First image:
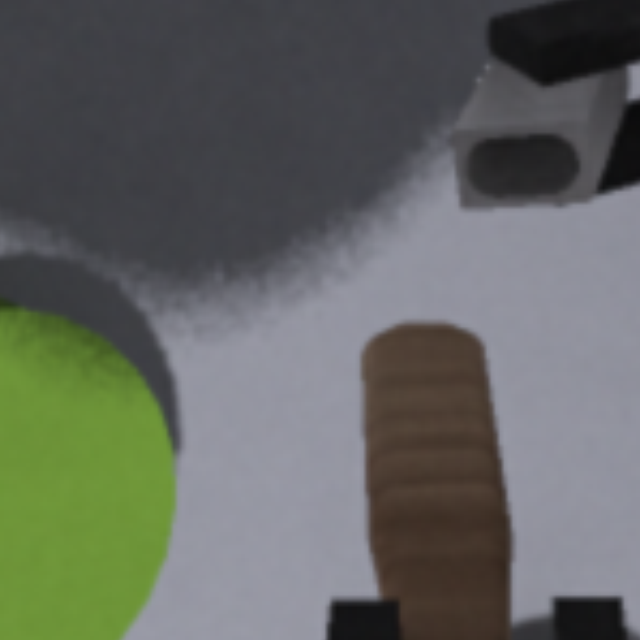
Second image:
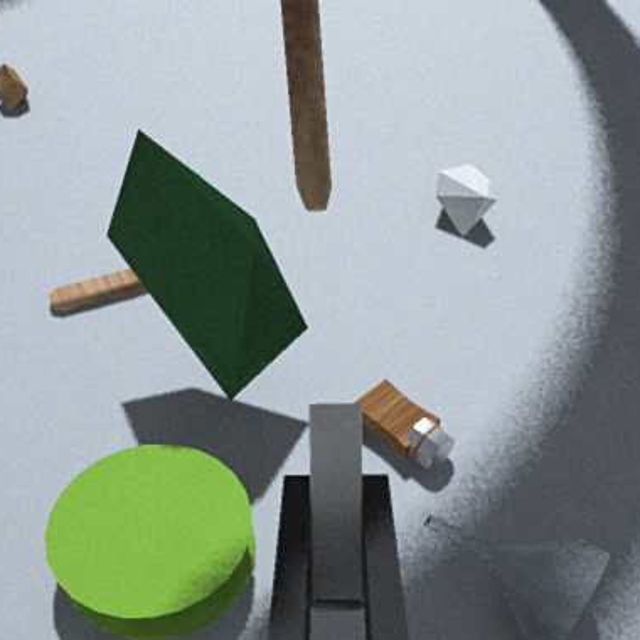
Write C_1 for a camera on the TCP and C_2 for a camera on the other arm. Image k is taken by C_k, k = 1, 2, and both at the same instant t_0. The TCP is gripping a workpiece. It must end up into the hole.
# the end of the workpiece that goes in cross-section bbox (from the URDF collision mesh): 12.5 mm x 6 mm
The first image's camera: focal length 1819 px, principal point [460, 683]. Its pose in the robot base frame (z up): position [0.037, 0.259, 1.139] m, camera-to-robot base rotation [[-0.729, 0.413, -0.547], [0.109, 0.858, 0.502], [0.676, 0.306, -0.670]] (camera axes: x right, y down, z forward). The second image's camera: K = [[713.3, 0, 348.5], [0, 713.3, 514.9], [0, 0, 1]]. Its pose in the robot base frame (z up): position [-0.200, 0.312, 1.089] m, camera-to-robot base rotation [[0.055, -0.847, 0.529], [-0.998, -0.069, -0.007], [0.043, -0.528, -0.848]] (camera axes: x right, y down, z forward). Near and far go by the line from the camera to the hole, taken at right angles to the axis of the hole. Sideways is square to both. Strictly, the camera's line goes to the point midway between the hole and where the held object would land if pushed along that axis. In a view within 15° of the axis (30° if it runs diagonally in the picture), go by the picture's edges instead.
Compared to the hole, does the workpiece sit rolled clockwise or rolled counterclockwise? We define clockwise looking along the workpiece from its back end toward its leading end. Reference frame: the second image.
Clockwise
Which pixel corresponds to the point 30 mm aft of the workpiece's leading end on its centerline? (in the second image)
[302, 32]
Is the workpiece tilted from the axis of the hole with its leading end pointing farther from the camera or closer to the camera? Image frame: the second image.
Farther
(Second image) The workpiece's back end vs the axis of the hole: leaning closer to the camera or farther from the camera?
Closer
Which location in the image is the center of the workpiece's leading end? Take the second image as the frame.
[316, 209]
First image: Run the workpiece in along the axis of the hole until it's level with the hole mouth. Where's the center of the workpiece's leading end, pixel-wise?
[489, 196]
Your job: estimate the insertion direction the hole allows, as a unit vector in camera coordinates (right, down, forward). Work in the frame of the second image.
[0.01, 1.00, 0.06]
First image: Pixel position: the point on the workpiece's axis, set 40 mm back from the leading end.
[442, 560]
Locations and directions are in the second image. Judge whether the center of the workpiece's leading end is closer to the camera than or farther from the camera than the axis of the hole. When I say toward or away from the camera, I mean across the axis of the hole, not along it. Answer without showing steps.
Farther
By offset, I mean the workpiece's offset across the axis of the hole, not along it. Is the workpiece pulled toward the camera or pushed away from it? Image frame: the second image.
pushed
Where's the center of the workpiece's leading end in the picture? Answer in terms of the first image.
[421, 338]
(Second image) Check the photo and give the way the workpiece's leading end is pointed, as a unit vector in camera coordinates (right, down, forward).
[0.07, 0.95, 0.30]
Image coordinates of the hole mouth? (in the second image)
[335, 407]
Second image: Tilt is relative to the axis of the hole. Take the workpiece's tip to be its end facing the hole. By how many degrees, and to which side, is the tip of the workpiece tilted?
4° to the right
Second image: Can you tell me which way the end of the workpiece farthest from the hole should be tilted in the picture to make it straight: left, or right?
Right
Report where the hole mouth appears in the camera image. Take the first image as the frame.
[521, 166]
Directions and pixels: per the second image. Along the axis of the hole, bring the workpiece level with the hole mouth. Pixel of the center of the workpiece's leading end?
[318, 409]
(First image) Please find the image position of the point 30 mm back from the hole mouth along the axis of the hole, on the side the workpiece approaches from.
[475, 270]
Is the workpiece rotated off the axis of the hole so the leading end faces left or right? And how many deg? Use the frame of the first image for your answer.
Left, 14°
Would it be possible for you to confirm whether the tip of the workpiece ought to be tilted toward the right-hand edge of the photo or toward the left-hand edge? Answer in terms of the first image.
It ought to be tilted toward the right-hand edge.
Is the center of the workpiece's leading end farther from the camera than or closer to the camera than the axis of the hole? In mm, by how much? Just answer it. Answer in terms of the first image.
Farther, 5.1 mm
